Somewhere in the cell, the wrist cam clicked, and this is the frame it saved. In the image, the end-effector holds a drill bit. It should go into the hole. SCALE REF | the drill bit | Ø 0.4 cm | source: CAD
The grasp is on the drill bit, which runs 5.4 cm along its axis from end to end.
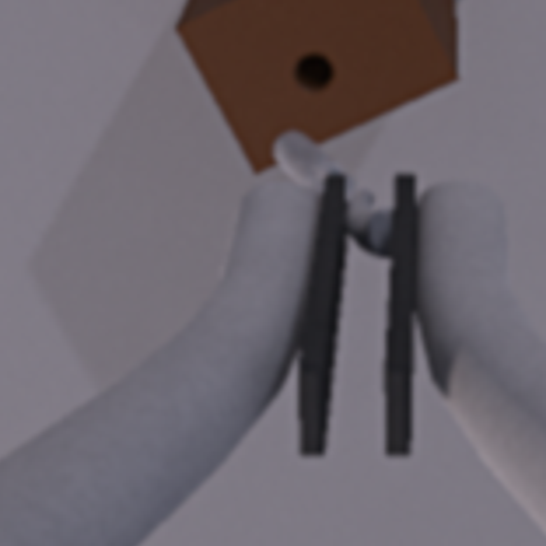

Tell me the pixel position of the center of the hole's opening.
(314, 72)
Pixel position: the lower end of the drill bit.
(292, 150)
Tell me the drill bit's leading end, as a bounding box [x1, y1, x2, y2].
[273, 131, 311, 169]
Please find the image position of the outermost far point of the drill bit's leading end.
(290, 169)
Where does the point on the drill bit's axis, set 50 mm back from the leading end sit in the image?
(374, 227)
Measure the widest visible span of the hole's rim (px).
38 px
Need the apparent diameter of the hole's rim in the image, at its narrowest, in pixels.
36 px
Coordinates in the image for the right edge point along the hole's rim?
(333, 75)
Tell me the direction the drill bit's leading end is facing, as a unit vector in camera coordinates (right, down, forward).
[-0.17, -0.03, 0.98]
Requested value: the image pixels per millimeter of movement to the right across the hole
8.8
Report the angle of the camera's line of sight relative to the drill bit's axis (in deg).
10°
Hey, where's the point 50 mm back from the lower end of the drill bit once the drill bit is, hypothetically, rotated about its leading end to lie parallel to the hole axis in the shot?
(249, 370)
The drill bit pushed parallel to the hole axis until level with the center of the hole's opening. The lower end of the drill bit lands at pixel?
(306, 82)
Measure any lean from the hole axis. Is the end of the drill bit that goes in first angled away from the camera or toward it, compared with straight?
away
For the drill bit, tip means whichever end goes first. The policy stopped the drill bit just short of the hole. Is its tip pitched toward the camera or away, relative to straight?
Its tip is pitched away from the camera.
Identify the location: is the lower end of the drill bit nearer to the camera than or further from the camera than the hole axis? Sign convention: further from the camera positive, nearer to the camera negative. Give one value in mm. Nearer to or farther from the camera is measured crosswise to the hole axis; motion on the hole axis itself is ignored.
1.4
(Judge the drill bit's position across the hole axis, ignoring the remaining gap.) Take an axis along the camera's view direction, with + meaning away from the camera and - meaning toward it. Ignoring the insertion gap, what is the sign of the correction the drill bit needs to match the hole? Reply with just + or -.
-
